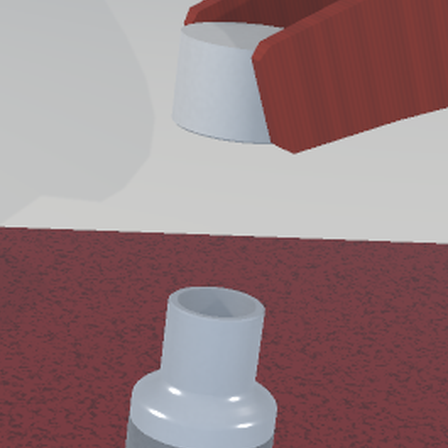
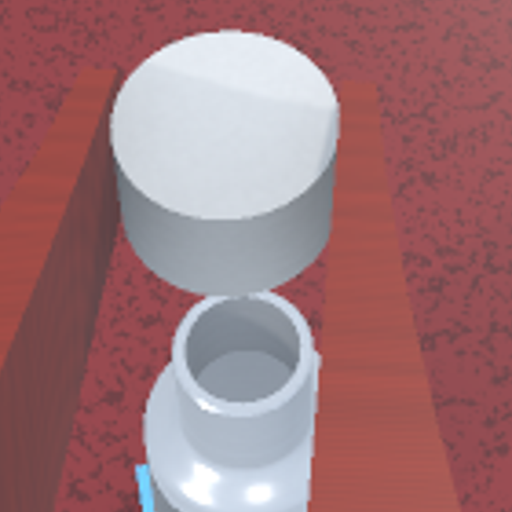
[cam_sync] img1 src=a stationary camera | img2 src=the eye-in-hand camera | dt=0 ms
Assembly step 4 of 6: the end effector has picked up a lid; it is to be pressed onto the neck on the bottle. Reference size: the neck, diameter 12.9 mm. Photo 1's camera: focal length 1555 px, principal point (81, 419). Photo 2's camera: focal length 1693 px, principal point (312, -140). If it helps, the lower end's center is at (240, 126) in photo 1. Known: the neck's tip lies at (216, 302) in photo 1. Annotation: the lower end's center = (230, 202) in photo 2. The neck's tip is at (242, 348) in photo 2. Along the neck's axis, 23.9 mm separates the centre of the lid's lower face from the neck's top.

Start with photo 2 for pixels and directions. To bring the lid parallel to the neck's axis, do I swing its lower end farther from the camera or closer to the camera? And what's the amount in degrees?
0°
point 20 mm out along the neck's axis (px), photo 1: (235, 155)
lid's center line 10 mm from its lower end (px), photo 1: (250, 46)
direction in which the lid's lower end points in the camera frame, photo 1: [-0.08, 0.91, 0.42]
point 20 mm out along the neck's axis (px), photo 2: (236, 229)
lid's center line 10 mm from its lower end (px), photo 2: (226, 130)
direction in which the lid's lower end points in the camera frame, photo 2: [0.00, 0.70, 0.71]
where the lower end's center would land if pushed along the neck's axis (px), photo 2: (238, 348)
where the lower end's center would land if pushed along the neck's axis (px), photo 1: (217, 303)
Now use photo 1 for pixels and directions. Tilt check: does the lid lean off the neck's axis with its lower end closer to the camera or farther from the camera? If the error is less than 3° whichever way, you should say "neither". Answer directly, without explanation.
neither
